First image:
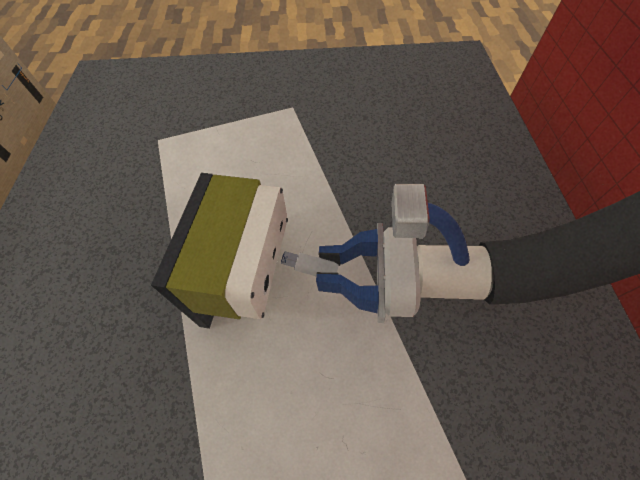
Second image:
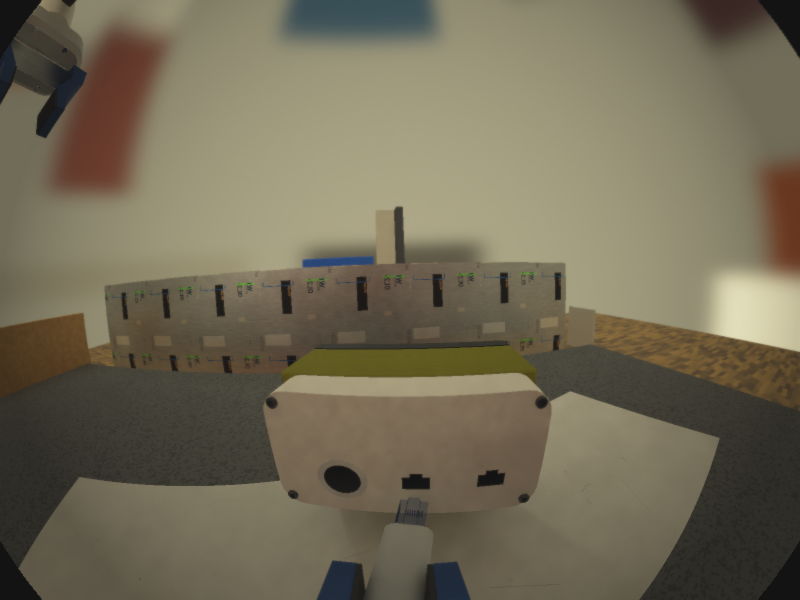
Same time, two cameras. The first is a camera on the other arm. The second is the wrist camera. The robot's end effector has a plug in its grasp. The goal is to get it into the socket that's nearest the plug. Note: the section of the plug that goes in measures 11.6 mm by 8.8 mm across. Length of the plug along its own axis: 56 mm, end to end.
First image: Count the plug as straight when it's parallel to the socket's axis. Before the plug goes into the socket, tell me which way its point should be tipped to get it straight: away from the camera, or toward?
Away
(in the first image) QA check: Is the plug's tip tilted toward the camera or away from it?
The tip is tilted 3° toward the camera.
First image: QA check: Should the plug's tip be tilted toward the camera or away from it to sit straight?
The tip should be tilted 3° away from the camera.
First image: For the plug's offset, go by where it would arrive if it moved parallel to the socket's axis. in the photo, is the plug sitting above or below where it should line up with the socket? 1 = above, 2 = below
2
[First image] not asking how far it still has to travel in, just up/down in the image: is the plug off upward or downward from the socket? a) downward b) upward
a
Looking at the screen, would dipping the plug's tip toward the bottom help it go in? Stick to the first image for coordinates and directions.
Yes
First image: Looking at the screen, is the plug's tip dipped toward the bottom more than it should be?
No
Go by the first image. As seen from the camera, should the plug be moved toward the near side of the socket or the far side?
near
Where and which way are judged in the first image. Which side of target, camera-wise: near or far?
Far.
